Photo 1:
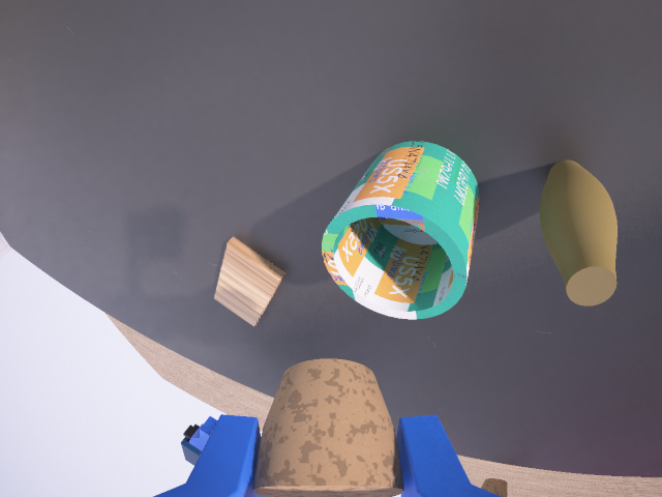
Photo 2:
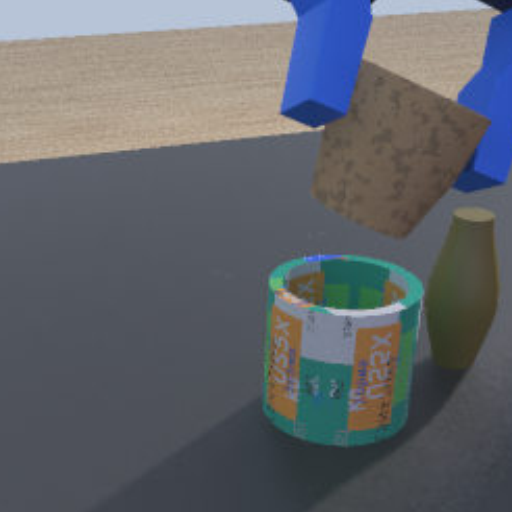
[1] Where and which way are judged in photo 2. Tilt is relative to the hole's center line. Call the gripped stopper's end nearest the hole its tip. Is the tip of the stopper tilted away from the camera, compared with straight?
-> No
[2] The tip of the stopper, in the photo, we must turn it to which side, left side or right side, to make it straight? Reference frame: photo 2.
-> right
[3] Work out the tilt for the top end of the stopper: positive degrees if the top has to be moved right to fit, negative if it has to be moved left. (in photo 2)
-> -22°
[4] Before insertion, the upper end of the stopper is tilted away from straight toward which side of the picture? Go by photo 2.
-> Right
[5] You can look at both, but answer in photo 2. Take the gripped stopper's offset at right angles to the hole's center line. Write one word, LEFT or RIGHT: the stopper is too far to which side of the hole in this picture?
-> RIGHT
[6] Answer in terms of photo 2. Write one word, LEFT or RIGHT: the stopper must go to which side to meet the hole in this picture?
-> LEFT
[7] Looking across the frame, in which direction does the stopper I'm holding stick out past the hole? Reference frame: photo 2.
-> To the right.
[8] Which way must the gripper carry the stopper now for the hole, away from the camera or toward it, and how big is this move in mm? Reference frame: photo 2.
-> Away from the camera, 22.3 mm.
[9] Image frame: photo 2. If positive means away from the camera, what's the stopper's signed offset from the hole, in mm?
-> -22.3 mm
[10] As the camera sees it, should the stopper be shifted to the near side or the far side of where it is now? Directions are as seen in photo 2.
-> the far side
